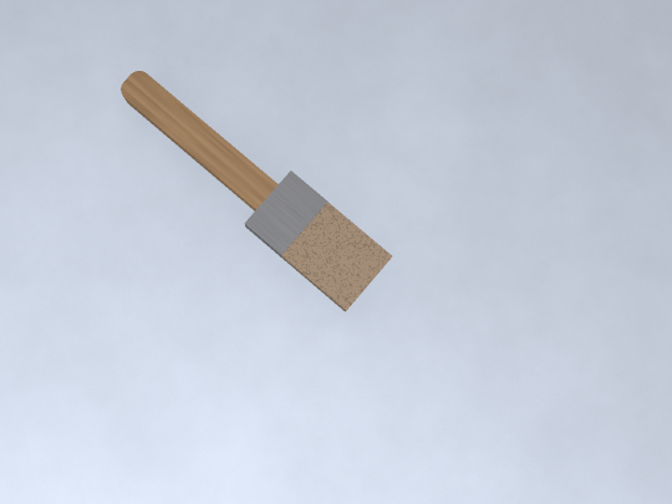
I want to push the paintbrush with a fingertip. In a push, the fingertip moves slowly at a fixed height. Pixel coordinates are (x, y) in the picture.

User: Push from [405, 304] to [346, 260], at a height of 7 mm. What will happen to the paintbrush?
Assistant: It slides along with almost no turn.
